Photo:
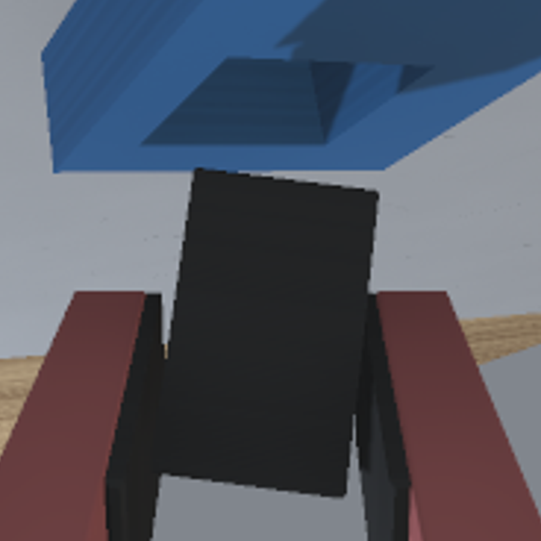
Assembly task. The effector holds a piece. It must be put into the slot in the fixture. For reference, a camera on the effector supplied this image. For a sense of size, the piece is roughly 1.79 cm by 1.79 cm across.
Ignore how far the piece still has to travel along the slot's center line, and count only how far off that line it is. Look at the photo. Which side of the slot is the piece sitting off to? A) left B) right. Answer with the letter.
A

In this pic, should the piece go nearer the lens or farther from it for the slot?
Nearer

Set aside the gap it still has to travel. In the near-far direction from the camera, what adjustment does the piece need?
Move it nearer the camera.

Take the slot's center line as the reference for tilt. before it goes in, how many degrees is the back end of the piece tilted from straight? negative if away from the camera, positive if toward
-4°

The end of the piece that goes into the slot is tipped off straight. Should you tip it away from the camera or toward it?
away

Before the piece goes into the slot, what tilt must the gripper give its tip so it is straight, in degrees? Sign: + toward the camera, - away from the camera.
-4°

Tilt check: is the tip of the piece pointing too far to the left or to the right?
right

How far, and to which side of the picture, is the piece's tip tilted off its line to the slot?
17° to the right
